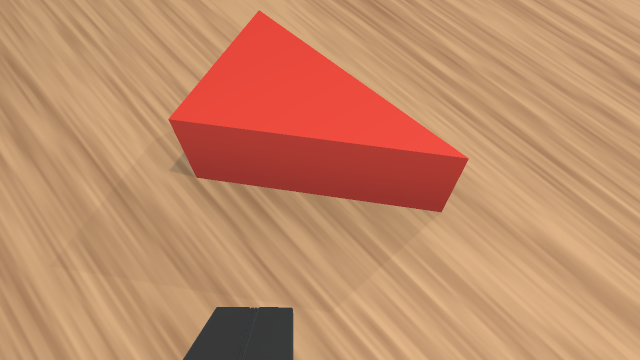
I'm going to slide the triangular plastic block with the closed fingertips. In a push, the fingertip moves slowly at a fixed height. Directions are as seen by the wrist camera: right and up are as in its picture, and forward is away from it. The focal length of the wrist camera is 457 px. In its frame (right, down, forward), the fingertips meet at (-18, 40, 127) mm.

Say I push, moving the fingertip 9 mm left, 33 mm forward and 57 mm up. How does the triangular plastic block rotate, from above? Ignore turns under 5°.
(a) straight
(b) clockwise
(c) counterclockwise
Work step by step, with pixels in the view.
The push goes from (254, 324) to (242, 130).
In the view, it goes mostly up.
The center of mass is at (296, 123). Projected to the push's height, it's at (297, 135).
The push's line passes left of the center of mass.
Pushing up, left of the center of mass, turns it clockwise.
Answer: b
